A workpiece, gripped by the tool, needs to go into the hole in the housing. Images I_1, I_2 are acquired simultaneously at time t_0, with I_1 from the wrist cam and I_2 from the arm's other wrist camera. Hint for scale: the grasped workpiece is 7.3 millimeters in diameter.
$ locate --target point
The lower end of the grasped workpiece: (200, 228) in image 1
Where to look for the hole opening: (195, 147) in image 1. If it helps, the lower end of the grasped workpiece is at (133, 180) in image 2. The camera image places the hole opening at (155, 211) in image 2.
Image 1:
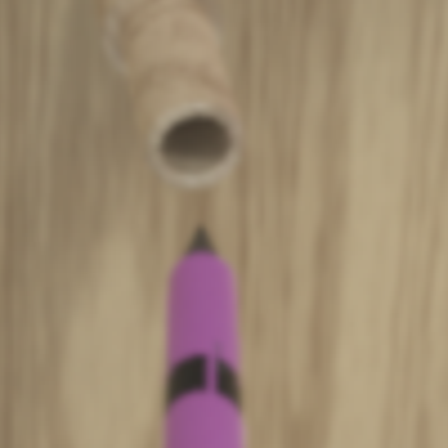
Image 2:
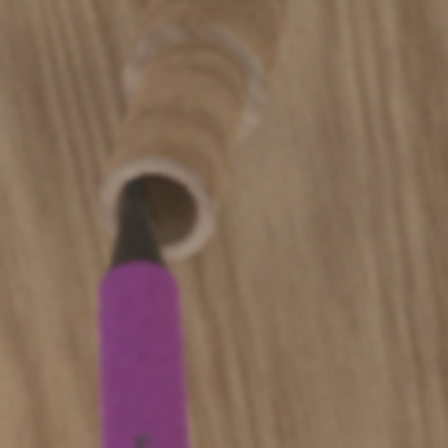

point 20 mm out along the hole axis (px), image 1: (224, 254)
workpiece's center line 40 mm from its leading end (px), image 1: (202, 399)
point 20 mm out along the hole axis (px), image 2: (120, 324)
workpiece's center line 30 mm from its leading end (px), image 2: (144, 417)
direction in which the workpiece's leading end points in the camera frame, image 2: [-0.04, -0.57, 0.82]
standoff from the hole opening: 0.0060 m
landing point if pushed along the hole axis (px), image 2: (143, 149)
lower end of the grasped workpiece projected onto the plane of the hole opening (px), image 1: (192, 197)
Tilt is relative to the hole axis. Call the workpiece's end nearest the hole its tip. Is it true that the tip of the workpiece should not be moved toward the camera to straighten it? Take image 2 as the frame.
Yes
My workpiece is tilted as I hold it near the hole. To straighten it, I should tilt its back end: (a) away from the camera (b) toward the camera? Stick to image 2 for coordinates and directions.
b
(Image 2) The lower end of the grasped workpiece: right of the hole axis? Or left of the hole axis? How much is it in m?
left, 0.0030 m
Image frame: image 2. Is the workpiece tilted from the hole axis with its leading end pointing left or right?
left
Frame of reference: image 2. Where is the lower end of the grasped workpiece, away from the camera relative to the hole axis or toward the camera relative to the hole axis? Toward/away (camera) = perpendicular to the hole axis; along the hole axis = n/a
toward
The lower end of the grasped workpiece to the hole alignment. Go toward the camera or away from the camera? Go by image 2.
away
